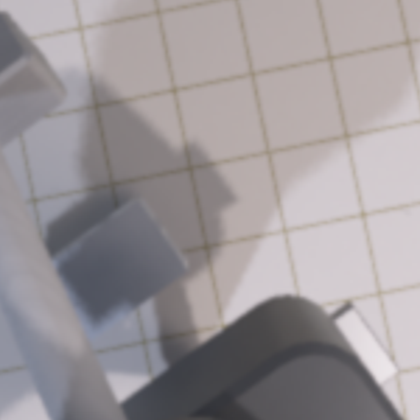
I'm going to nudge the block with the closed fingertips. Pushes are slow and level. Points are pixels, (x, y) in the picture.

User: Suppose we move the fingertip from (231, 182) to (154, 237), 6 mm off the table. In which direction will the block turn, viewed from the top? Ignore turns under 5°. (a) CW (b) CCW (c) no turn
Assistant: c
